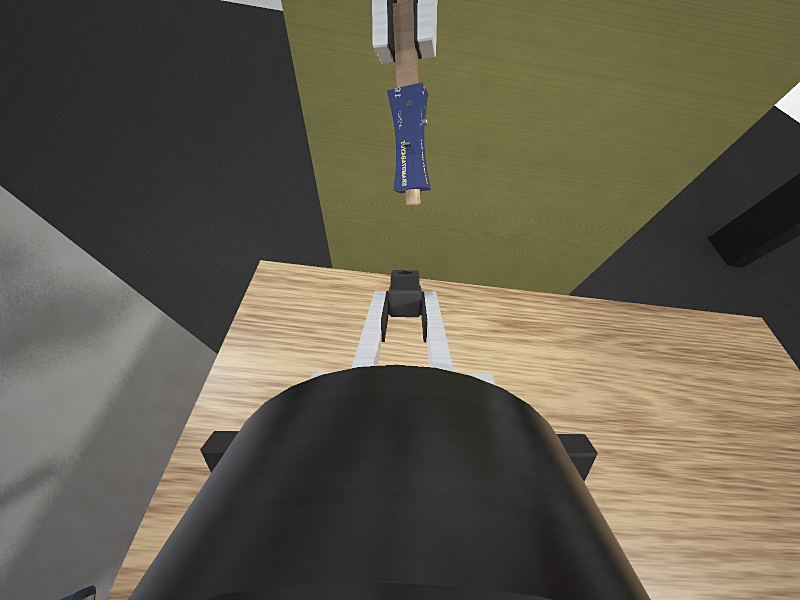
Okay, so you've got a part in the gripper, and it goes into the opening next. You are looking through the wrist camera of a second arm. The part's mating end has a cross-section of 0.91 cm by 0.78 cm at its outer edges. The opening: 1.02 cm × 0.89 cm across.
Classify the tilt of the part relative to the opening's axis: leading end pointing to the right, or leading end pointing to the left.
right
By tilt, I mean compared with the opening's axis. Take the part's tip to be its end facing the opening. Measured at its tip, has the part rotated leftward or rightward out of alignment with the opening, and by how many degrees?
Rightward, 4°
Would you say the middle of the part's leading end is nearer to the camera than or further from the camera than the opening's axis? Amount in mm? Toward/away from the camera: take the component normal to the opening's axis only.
Can't tell exactly from this view: probably between 7.0 mm nearer and 7.0 mm further. I'd look again from closer, or from another side.
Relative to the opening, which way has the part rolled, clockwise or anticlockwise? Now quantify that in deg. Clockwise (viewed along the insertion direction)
Hard to tell from this view: somewhere between 27° clockwise and 2° anticlockwise. I'd look again from closer, or from another side.
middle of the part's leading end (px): x=413, y=204
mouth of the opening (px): x=405, y=272
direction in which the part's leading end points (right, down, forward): [0.05, 0.97, 0.25]
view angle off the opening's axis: 80°
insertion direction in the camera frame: [-0.01, 0.95, 0.30]
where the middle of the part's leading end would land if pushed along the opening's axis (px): x=412, y=272
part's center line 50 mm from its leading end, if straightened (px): x=414, y=94
